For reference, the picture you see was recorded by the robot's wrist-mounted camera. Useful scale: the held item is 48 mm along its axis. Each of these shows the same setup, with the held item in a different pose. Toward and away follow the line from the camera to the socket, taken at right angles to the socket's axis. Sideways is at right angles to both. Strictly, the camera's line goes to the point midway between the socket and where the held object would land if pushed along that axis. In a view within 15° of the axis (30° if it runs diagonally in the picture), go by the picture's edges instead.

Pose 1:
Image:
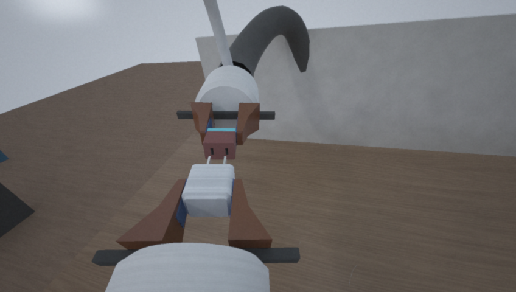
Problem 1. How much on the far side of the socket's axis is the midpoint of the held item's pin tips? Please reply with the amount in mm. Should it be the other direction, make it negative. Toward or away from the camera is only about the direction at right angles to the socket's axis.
0

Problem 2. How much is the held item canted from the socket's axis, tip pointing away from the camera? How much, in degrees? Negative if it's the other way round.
0

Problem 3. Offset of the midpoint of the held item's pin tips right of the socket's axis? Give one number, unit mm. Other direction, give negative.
0

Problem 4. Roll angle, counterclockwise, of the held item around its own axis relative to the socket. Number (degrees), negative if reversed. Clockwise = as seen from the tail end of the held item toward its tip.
0

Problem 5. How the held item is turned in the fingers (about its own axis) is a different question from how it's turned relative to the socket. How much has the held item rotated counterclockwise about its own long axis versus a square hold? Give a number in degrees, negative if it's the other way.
0
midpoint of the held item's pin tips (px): [217, 158]
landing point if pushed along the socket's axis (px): [219, 151]
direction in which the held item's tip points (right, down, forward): [-0.02, -0.60, 0.80]

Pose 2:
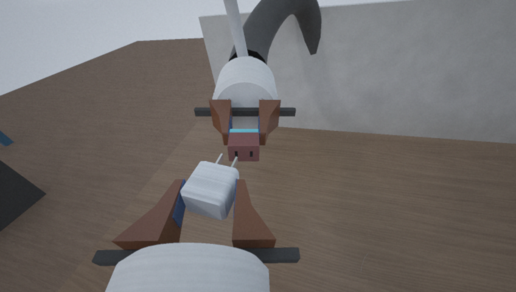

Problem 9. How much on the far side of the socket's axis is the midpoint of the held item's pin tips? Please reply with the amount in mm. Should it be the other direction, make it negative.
-1

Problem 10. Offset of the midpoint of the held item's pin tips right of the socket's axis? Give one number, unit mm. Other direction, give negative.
-11

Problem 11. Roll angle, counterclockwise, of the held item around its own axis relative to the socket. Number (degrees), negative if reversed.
-1

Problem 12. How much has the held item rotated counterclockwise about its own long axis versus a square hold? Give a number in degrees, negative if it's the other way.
0
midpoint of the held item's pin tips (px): [229, 157]
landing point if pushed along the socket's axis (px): [230, 152]
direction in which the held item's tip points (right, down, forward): [0.27, -0.64, 0.72]

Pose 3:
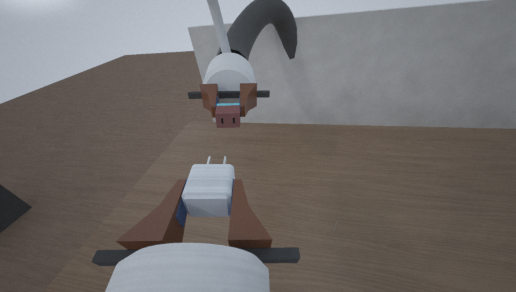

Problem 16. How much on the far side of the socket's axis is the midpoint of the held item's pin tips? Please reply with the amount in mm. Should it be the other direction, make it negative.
-4

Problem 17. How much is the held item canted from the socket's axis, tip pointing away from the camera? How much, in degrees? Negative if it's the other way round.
+2

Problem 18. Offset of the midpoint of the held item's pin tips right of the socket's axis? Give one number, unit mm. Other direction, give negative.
-6

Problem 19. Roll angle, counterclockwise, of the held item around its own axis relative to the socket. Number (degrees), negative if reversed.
0

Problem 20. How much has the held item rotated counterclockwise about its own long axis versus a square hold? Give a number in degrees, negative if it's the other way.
0
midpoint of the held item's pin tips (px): [217, 158]
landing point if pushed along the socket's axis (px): [222, 117]
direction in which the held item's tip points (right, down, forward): [-0.02, -0.60, 0.80]

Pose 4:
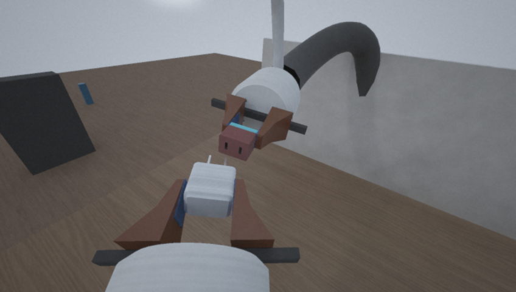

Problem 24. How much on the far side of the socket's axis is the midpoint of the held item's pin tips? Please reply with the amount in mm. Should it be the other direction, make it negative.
+12

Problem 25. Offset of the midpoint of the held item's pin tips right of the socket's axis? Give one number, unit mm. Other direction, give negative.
-4

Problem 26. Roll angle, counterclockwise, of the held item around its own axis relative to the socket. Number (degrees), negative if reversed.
-3

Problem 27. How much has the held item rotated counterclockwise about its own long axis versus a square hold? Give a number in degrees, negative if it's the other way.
-10
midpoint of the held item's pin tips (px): [217, 158]
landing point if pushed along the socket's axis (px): [222, 152]
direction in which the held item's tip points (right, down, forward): [-0.02, -0.60, 0.80]

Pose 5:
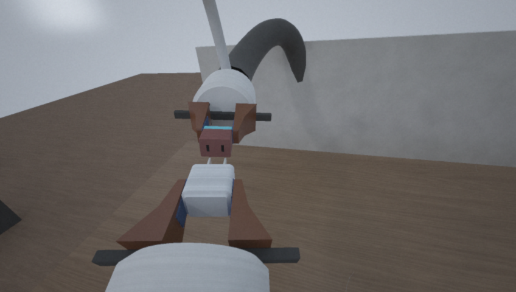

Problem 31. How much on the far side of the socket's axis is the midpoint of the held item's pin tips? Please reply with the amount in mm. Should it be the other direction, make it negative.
+3

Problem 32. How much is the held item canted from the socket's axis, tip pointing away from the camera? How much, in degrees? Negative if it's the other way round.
0

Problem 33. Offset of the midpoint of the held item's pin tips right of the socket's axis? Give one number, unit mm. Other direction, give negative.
+5

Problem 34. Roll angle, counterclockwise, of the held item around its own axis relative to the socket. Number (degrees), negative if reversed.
+1

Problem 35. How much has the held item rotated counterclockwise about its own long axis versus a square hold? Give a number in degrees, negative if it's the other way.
0
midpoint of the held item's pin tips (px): [218, 160]
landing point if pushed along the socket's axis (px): [219, 152]
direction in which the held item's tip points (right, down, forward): [-0.03, -0.56, 0.83]

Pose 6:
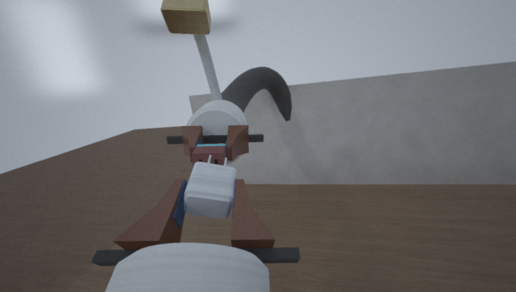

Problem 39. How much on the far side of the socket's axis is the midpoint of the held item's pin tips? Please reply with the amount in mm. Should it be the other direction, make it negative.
-8

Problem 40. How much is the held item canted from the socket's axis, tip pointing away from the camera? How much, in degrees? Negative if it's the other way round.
-18

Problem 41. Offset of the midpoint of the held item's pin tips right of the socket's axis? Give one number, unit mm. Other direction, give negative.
+6

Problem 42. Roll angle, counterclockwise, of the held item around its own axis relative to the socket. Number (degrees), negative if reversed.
-13

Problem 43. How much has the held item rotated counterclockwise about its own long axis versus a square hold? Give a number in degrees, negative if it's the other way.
-13
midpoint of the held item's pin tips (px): [217, 158]
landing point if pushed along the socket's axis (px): [218, 157]
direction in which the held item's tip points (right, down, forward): [-0.02, -0.60, 0.80]

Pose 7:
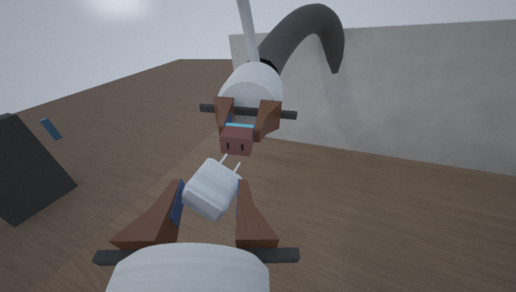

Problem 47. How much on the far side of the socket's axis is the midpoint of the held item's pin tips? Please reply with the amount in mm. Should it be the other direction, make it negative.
+4

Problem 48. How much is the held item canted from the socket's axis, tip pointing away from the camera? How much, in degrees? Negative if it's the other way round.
-4

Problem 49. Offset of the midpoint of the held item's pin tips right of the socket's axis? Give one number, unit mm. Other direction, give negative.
+2

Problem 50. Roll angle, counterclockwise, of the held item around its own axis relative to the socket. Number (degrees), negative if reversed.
-26

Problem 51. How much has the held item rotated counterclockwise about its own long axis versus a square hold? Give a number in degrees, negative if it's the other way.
-26
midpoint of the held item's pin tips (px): [232, 160]
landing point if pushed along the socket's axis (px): [235, 150]
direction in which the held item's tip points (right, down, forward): [0.32, -0.57, 0.75]

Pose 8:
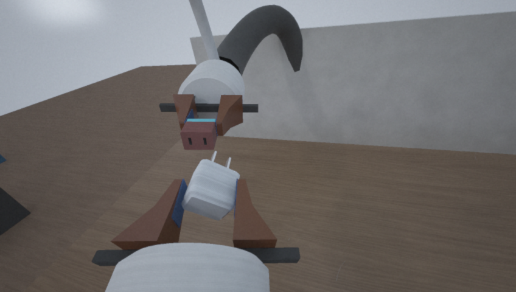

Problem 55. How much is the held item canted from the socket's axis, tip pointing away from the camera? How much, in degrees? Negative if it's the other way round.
-8

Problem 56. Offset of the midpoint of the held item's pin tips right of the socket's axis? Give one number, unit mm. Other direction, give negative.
+22

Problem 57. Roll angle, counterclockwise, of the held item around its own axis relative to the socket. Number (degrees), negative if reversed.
-30

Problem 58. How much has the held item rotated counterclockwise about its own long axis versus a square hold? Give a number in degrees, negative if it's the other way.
-30
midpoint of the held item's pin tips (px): [221, 156]
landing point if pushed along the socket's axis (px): [223, 145]
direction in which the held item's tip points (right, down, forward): [0.07, -0.68, 0.73]
